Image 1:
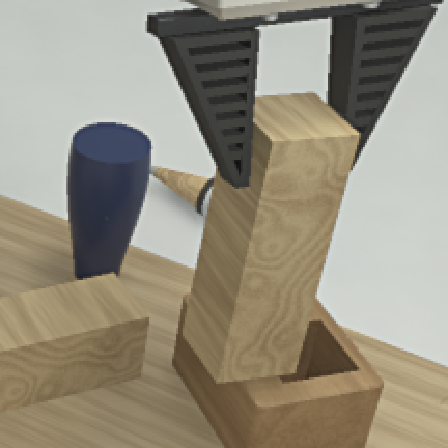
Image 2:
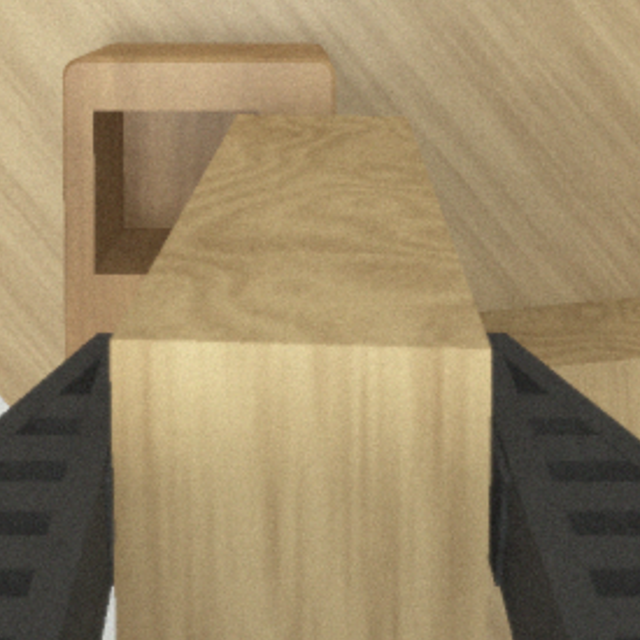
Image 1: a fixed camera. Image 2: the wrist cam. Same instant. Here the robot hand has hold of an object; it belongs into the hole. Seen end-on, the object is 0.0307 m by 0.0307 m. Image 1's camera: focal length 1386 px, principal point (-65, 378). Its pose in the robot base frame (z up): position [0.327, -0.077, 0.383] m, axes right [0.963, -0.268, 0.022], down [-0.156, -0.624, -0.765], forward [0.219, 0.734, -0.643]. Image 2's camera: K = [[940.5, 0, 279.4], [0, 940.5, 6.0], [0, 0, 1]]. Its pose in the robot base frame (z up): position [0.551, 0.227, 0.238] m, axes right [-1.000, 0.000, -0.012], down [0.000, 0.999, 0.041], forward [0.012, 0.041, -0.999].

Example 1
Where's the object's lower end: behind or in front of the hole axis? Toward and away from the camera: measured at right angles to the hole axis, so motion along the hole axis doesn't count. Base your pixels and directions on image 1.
In front
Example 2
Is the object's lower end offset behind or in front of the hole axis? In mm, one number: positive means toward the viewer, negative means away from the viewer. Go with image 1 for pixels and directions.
15.0
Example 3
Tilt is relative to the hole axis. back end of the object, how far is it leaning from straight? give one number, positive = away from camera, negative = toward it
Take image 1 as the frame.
+3°
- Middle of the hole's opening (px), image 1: (302, 350)
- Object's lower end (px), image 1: (237, 353)
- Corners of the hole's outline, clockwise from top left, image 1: (246, 331), (320, 319), (360, 370), (283, 383)
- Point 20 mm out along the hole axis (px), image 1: (313, 307)
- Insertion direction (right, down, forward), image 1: [-0.02, 0.77, 0.64]
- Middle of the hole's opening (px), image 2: (176, 192)
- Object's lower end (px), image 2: (321, 198)
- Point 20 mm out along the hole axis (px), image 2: (161, 221)
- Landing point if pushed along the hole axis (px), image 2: (321, 193)
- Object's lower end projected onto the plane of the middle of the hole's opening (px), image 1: (235, 361)
